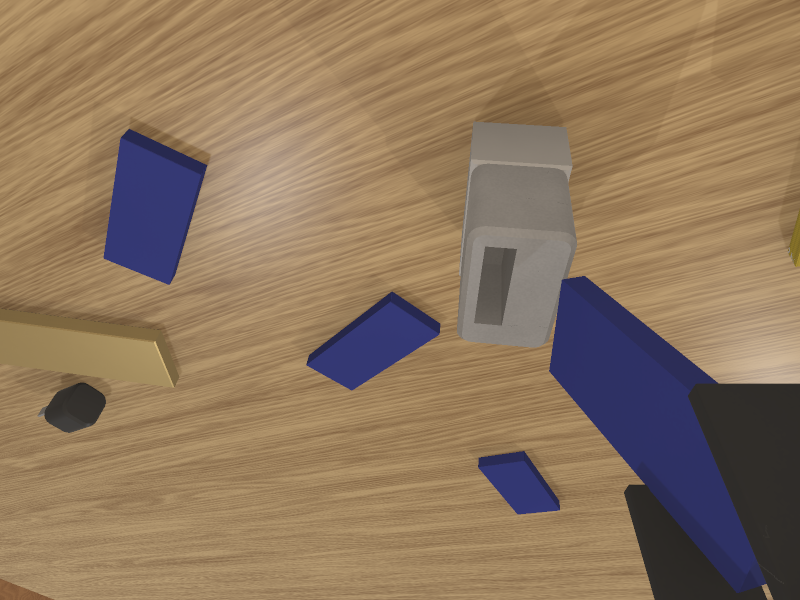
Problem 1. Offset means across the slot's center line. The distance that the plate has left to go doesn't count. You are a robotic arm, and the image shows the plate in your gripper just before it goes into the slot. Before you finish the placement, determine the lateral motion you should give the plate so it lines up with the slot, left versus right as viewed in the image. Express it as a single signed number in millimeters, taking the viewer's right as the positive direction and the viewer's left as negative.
-19.7 mm
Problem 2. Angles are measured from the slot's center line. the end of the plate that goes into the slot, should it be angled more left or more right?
right
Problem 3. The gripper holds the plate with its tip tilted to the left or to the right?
The tip is tilted to the left.
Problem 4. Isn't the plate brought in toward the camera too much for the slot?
No
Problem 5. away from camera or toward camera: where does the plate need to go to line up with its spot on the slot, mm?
toward camera, 4.3 mm
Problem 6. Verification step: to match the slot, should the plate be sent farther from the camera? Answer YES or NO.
NO
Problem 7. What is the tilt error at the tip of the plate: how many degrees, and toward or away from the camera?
13° away from the camera
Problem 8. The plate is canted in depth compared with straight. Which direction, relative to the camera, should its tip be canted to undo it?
Toward the camera
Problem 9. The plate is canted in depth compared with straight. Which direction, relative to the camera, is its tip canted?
Away from the camera
